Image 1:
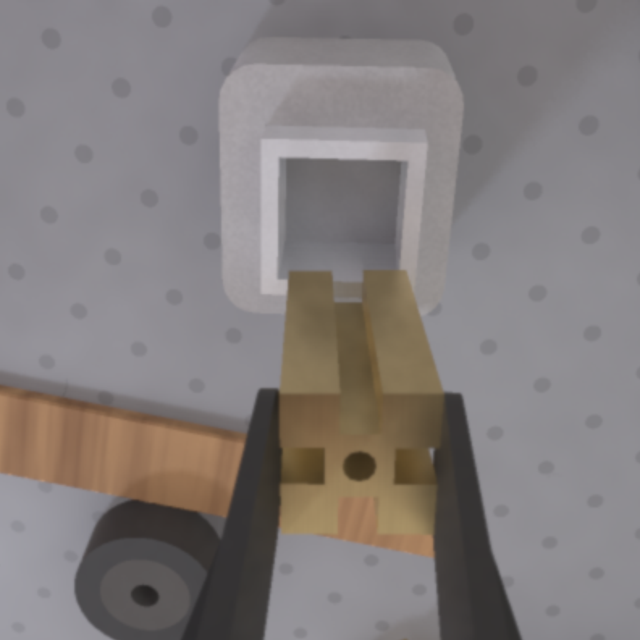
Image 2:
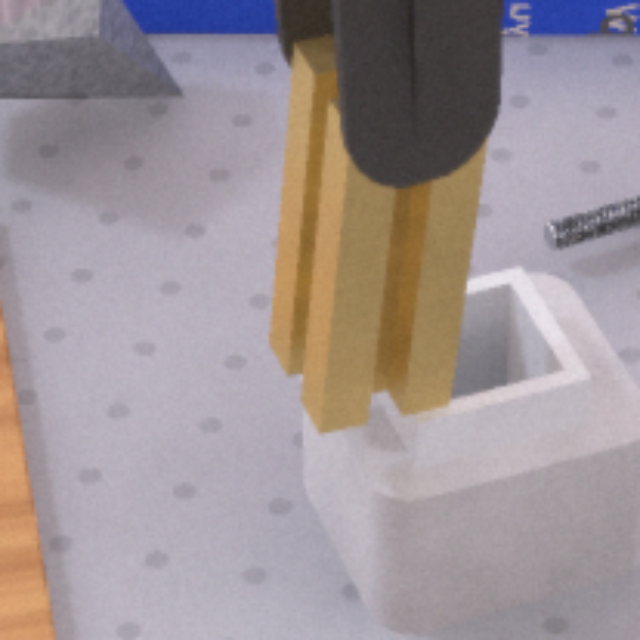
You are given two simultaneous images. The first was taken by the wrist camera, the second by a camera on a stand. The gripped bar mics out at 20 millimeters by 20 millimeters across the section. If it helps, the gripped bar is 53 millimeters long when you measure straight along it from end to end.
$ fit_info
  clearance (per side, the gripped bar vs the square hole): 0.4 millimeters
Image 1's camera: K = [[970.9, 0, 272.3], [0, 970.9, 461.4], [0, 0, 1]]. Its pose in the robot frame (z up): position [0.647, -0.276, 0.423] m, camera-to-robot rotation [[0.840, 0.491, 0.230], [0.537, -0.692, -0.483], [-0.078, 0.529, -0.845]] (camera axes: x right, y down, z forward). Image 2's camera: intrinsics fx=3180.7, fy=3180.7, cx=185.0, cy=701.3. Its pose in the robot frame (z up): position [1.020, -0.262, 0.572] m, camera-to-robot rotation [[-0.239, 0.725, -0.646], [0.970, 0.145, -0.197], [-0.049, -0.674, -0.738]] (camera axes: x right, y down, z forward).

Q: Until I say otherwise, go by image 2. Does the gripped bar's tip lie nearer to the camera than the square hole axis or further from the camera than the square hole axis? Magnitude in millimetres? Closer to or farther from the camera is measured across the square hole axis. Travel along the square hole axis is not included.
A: 8.3 mm nearer

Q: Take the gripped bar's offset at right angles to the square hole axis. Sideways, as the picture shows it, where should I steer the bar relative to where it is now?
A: Further right

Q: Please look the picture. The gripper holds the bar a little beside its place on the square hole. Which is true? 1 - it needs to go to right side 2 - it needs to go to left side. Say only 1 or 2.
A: 1

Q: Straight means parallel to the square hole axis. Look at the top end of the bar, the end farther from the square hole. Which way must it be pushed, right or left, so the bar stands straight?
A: Left

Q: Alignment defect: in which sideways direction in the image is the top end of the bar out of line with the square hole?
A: Right

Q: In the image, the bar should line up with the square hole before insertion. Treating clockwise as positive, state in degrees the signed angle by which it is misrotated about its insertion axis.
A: -2°

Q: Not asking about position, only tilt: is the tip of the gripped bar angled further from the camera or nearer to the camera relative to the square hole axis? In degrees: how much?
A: 0°
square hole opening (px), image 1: (340,222)
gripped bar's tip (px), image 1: (346,326)
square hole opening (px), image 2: (470,343)
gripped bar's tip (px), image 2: (358,374)
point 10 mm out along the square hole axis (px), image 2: (472,290)
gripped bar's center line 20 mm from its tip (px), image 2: (370,267)
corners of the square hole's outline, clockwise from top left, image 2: (378,316), (510,282), (565,370), (429,406)
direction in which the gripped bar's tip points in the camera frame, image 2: [-0.04, 0.66, 0.75]
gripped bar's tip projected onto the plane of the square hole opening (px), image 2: (358,381)
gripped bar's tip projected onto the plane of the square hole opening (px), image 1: (346,322)
